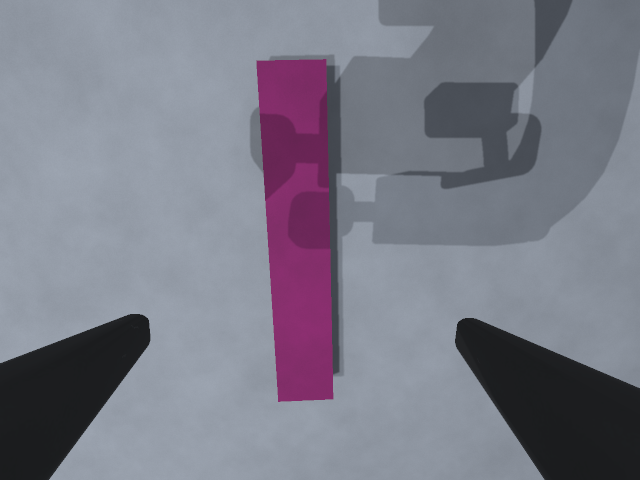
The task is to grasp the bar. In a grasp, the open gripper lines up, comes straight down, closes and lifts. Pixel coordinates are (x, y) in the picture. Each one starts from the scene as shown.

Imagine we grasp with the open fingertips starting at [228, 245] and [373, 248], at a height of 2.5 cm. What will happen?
It's held firmly, and lifts cleanly.

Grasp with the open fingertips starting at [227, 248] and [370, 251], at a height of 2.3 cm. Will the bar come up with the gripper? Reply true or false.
true

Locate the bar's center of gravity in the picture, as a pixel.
[300, 245]
